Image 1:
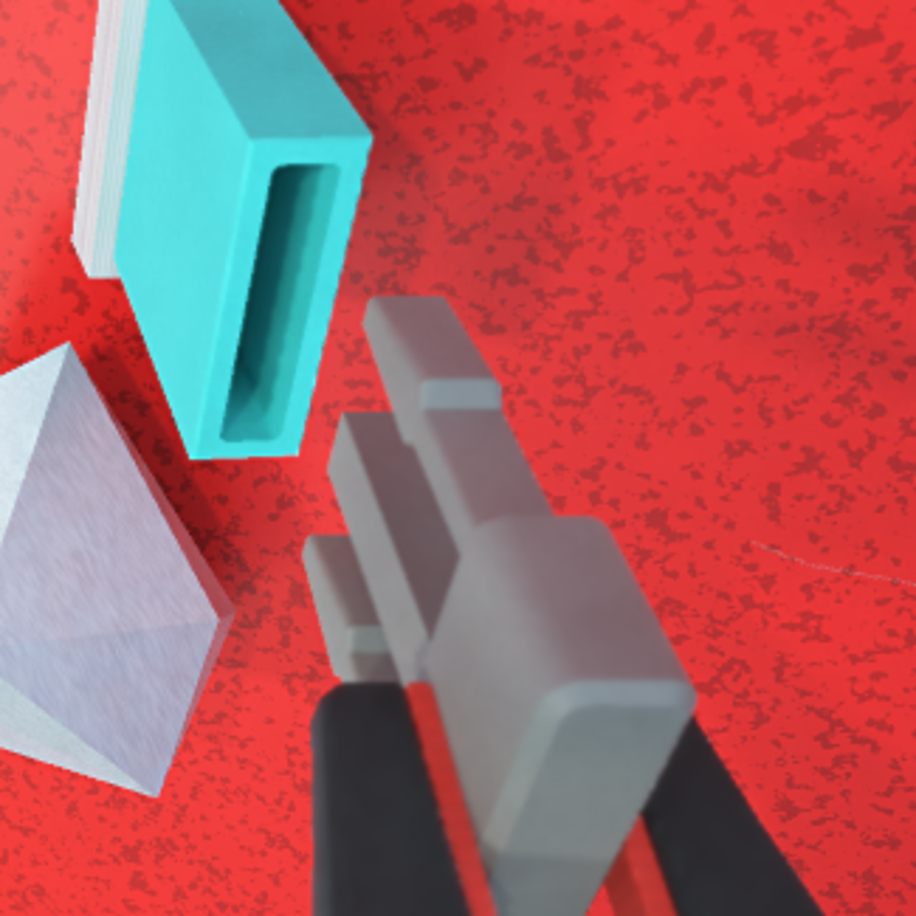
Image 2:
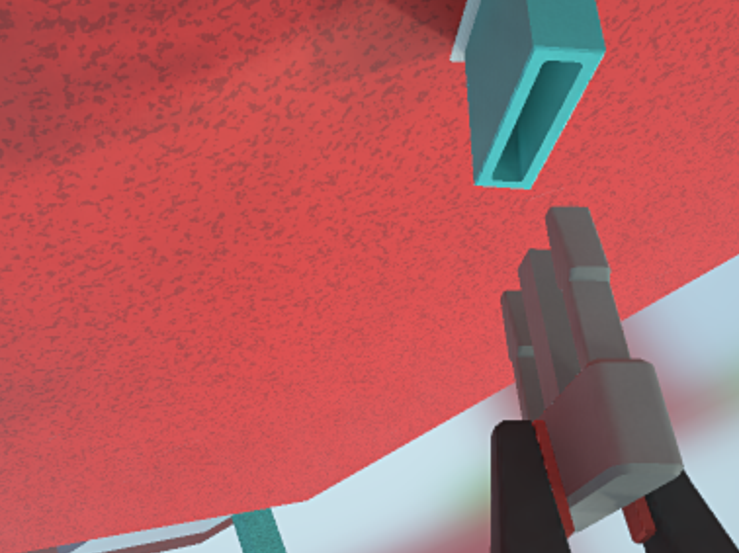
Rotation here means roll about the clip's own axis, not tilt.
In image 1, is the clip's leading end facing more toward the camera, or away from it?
away
